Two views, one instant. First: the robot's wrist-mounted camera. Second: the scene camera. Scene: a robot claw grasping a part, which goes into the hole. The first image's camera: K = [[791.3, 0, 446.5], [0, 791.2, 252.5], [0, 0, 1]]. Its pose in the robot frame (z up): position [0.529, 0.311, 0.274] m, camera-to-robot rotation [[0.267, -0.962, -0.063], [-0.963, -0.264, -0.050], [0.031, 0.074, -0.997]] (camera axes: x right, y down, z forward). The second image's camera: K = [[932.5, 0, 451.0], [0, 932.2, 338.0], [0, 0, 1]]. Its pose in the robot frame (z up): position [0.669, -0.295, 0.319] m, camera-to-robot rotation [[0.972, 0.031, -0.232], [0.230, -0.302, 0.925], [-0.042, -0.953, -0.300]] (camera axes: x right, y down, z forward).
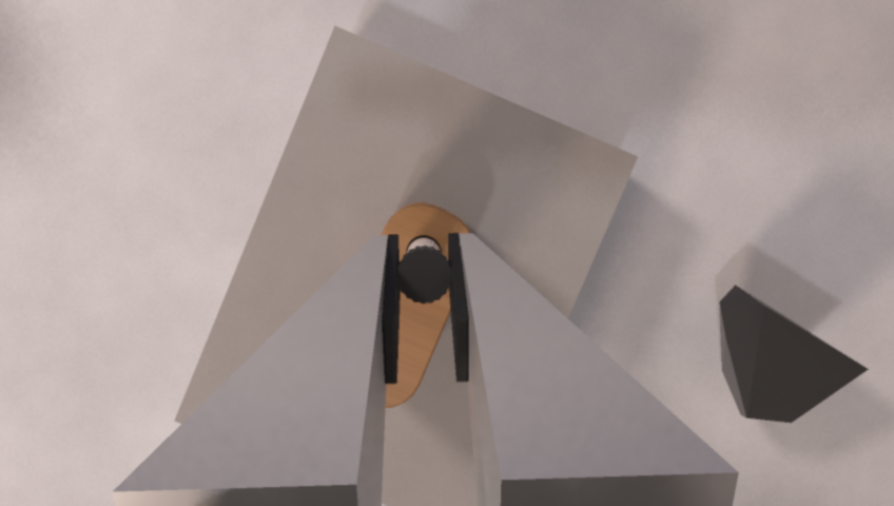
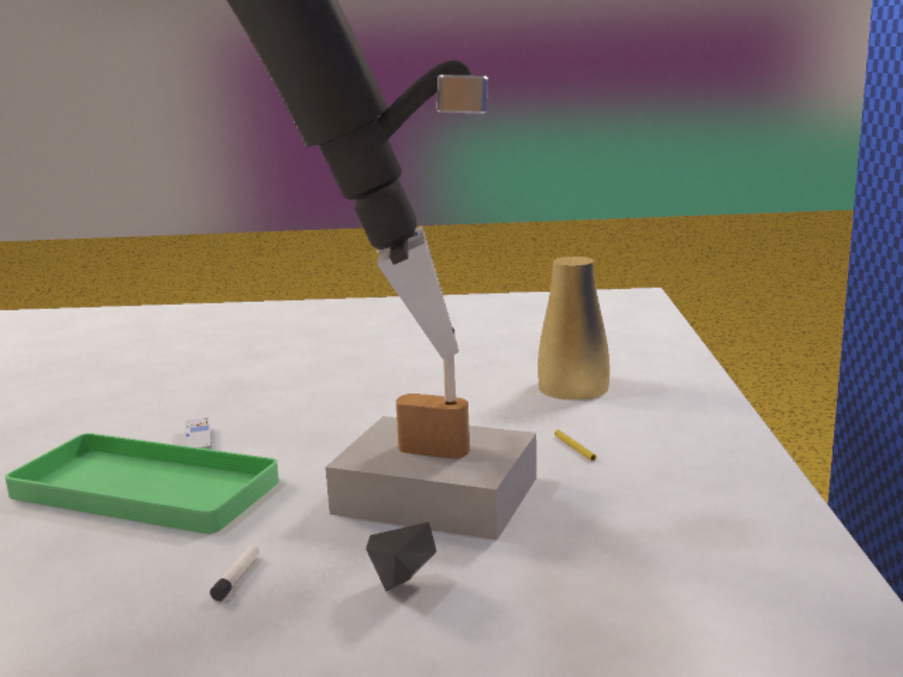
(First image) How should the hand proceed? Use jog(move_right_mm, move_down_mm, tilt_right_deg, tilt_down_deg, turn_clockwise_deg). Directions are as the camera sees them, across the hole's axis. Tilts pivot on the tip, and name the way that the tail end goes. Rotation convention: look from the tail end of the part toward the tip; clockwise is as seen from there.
jog(0.0, -0.2, 0, 0, 0)
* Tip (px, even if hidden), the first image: (423, 254)
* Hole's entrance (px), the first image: (423, 252)
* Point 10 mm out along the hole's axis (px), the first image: (423, 255)
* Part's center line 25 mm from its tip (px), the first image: (424, 263)
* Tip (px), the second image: (450, 399)
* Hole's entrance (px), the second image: (450, 402)
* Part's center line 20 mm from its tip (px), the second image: (449, 373)
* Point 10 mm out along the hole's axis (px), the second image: (450, 389)
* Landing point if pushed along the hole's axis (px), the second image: (450, 402)
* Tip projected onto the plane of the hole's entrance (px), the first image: (423, 253)
